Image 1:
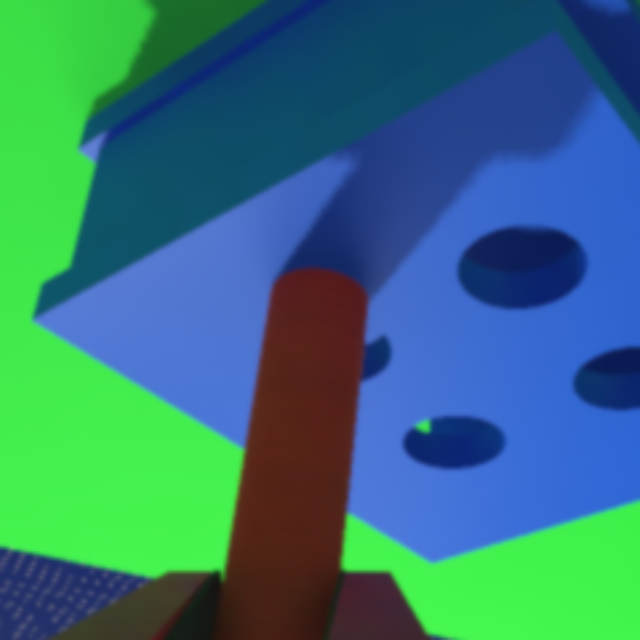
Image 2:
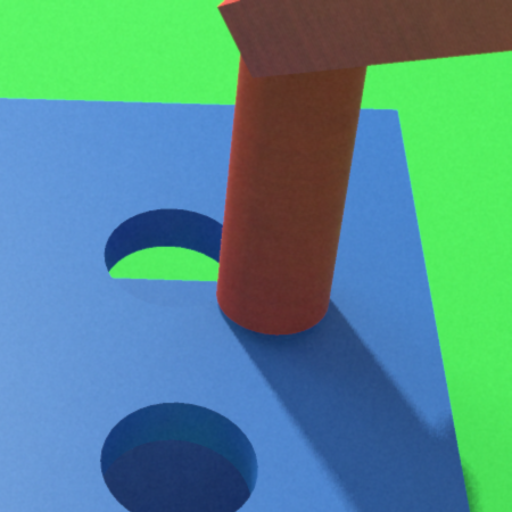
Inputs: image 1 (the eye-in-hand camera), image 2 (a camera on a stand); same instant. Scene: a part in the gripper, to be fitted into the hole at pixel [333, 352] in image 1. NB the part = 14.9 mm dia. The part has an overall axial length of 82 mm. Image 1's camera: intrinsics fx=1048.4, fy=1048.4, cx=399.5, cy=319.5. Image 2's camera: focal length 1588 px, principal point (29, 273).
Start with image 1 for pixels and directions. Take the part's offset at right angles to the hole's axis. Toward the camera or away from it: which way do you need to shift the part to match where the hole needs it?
Away
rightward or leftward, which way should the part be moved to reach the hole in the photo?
rightward
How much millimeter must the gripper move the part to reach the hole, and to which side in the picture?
2.6 mm to the right
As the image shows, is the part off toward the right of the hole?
No
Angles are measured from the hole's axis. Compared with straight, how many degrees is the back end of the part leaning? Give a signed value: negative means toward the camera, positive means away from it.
+3°
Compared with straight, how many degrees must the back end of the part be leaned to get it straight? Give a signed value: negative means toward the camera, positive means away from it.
-3°
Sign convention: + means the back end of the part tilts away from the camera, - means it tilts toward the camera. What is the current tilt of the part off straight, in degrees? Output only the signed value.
+3
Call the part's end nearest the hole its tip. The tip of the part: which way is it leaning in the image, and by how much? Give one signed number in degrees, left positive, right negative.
-3°
